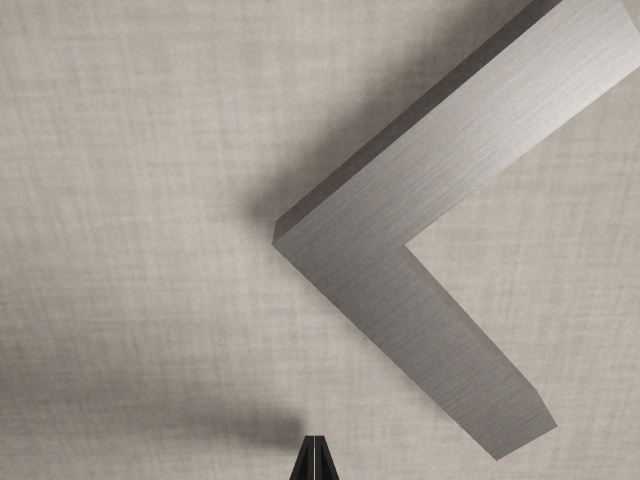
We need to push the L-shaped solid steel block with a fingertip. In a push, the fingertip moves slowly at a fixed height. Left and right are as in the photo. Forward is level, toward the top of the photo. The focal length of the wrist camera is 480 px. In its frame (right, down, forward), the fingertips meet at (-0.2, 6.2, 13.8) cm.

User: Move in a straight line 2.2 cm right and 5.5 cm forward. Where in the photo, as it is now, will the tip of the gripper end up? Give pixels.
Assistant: (404, 289)

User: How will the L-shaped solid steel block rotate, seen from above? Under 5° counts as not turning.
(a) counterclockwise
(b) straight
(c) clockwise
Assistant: b
